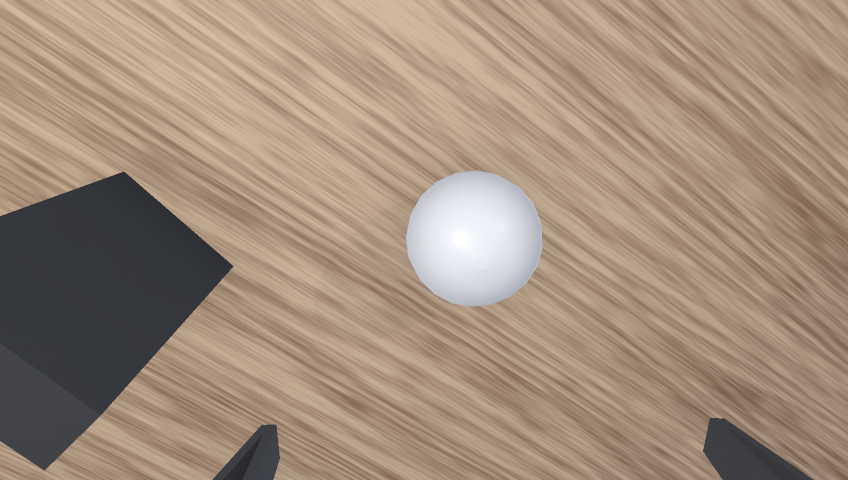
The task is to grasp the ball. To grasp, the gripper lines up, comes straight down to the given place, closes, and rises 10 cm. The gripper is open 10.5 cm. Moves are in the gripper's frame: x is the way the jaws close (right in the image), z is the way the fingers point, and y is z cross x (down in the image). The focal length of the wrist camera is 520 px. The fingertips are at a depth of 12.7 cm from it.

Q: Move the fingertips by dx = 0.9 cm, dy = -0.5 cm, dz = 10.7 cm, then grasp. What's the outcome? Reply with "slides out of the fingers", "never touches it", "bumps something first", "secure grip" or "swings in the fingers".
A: secure grip

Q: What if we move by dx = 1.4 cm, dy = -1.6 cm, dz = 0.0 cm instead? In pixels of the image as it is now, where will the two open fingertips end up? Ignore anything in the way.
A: [332, 383] and [775, 377]

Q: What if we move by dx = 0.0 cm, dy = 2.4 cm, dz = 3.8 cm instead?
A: [312, 423] and [631, 418]

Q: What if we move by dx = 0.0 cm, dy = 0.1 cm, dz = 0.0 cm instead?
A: [278, 446] and [705, 439]
